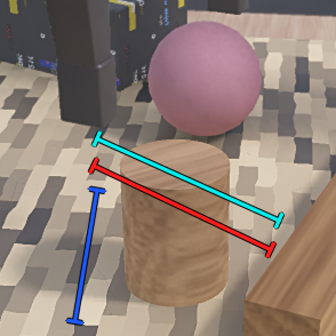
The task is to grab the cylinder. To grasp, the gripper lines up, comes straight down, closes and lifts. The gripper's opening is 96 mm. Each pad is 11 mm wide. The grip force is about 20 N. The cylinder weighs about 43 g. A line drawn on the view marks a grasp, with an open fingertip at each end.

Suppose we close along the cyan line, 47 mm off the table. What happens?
It's held firmly, and lifts cleanly.
